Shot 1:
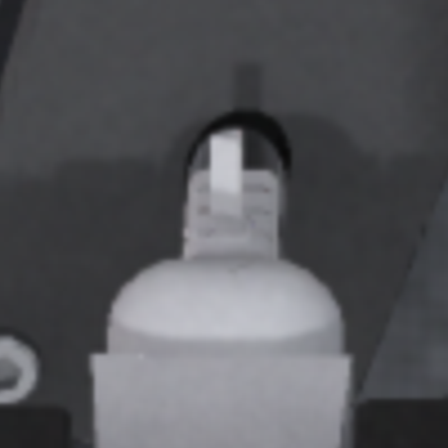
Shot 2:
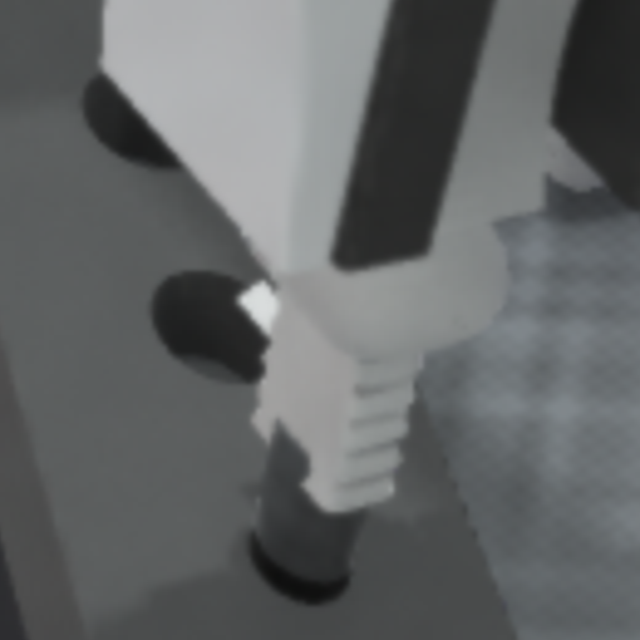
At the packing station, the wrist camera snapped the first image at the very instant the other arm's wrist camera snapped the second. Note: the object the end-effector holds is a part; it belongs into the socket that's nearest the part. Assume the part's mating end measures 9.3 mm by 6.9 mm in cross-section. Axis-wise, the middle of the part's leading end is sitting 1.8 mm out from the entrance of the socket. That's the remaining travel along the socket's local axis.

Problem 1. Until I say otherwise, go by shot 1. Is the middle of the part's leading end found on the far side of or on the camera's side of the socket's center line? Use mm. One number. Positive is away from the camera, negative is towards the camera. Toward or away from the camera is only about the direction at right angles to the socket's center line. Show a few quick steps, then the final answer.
Shot 1: tip at (237, 181), socket at (237, 169)
Shot 2: tip at (303, 541), socket at (299, 558)
Let g be the gap along the axis, d the offset away from shot 1's camera, and s the offset to the right in shot 1
s ≈ 0.0 mm
In shot 1 it looks 0.8 mm out along the axis: 0.46 g + 0.89 d = 0.8
In shot 2 it looks 1.3 mm out along the axis: 0.75 g - 0.48 d + 0.45 s = 1.3
Solving: g = 1.7 mm, d = 0.0 mm
Answer: 0.0
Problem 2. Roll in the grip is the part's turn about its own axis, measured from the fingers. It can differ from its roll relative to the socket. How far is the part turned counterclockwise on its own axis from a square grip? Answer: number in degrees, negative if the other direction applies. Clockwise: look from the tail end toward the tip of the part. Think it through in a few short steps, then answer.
Across its tip, its midline runs from (192, 180) to (282, 181)
Square in the fingers, that would run from (192, 180) to (282, 181)
So it's rolled about 0°
Answer: 0
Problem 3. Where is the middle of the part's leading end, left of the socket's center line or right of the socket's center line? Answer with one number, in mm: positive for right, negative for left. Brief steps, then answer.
Tip at (237, 181), socket at (237, 169)
Gap along the axis ≈ 1.8 mm
Pushed straight in, it lands at (236, 169)
Its miss has a component of 0.5 px left
Scale that way ≈ 13.78 px/mm
Offset = 0.5 / 13.78 = 0.0 mm
Answer: 0.0
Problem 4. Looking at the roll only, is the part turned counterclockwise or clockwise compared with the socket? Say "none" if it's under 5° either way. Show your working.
Across its tip, its midline runs from (192, 180) to (282, 181)
Matched to the socket, that would run from (194, 168) to (279, 193)
So it's rolled about 18° counterclockwise
Answer: Counterclockwise
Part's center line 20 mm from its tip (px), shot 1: (230, 329)
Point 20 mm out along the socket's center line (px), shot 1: (242, 311)
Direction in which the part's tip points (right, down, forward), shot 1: [0.01, -0.44, 0.90]
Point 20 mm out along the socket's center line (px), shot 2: (351, 350)
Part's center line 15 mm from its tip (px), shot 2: (336, 389)
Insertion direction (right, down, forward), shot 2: [-0.30, 0.65, 0.70]
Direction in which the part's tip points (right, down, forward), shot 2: [-0.27, 0.63, 0.73]
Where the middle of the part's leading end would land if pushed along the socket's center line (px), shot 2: (299, 558)
